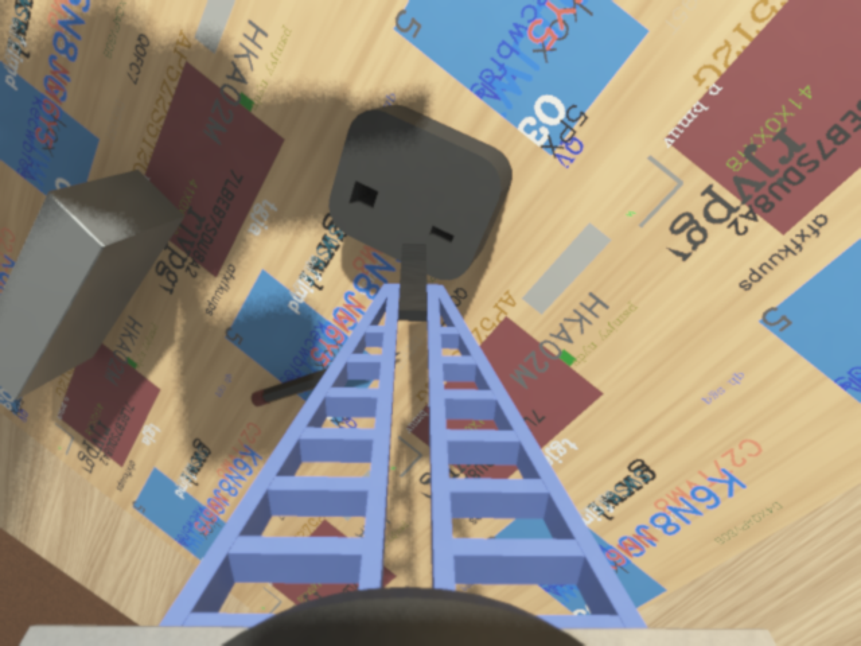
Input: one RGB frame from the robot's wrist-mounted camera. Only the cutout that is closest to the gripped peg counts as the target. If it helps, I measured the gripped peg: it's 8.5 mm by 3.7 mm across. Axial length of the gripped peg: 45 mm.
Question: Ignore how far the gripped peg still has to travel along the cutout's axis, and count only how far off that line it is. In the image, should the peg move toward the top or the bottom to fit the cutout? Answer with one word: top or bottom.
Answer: top

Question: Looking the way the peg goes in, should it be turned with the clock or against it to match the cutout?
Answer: With it

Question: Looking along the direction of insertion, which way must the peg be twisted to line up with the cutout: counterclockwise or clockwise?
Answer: clockwise

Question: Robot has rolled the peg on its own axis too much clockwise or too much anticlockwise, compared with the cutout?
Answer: anticlockwise

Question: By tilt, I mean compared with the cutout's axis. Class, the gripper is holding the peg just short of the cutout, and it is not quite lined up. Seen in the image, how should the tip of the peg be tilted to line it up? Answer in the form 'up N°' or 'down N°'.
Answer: down 7°

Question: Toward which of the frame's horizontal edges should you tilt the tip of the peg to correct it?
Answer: Toward the bottom edge

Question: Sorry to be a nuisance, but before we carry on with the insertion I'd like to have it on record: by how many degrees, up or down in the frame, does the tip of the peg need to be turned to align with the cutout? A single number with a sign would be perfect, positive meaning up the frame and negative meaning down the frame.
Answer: -7°

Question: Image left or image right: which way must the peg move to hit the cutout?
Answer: Image right

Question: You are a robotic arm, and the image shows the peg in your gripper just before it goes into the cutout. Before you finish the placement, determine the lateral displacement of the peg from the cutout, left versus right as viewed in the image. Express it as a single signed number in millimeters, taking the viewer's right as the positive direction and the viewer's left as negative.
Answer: -7 mm

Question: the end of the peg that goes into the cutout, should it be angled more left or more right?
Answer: right
